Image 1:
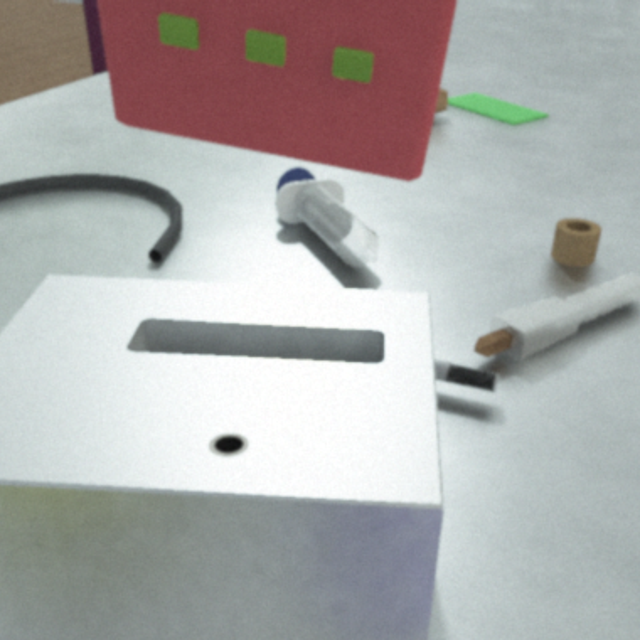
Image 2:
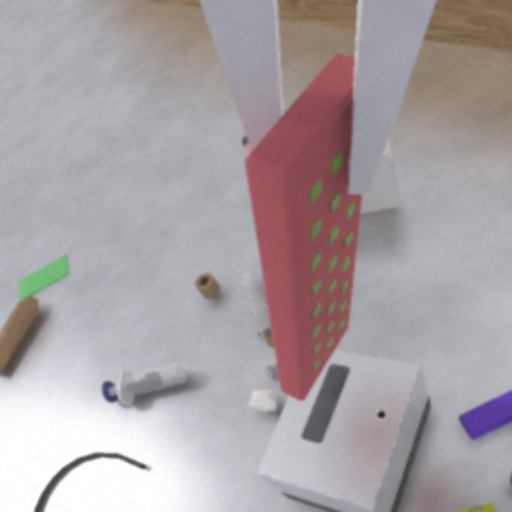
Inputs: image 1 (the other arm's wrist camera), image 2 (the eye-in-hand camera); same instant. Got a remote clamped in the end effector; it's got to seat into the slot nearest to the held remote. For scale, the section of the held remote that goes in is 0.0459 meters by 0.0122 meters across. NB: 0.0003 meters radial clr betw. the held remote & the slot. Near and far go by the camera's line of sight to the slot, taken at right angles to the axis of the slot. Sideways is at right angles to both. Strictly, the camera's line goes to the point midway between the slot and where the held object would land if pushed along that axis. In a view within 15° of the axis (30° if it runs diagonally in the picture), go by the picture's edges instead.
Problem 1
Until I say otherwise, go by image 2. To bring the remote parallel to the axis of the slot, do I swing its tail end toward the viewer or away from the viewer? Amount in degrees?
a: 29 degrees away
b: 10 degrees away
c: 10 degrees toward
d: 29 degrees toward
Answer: b

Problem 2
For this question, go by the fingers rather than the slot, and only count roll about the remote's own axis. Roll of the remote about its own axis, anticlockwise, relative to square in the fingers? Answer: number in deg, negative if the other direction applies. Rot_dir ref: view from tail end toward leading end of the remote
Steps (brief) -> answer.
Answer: Across its leading end, its midline runs from (306, 354) to (324, 362)
Square in the fingers, that would run from (305, 358) to (326, 358)
So it's rolled about 28° clockwise
Answer: -28

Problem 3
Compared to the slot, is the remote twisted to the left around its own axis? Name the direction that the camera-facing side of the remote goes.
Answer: Yes

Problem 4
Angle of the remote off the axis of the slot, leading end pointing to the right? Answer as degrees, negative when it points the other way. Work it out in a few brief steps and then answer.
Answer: Leading end at (315, 358)
50 mm back along its center line: (315, 286)
If it were straight, that would be at (274, 287)
The difference has a component of 35.2 px to the right
At about 2.76 px/mm, that's 35.2 / 2.76 = 12.8 mm
Its tail end leans asin(12.8 / 50) = 15° that way, so its leading end points to the left
Answer: -15
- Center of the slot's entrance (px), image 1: (258, 340)
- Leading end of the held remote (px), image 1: (274, 136)
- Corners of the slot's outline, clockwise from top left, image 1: (142, 317), (386, 329), (385, 365), (123, 351)
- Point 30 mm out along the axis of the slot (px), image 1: (252, 180)
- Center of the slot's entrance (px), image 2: (326, 402)
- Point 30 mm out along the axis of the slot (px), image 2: (308, 374)
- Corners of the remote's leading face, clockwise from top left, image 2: (328, 320), (345, 327), (302, 400), (283, 391)
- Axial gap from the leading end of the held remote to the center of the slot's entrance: 38.8 mm
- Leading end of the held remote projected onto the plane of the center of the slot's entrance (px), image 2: (337, 396)
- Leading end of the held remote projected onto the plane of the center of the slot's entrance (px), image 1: (280, 356)

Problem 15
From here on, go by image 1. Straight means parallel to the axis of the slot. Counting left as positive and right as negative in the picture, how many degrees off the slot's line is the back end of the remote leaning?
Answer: -2°
